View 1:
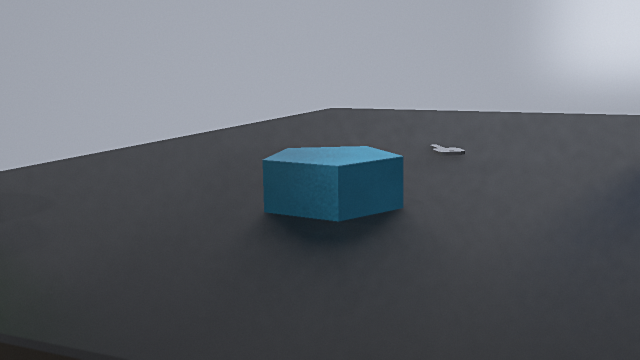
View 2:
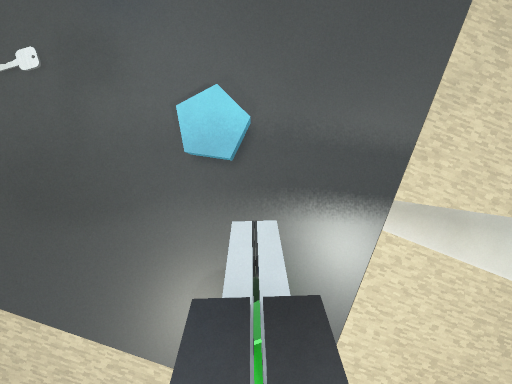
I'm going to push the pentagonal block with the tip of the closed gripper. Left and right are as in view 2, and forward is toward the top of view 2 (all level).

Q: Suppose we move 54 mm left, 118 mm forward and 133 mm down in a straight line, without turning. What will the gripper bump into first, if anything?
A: The pentagonal block
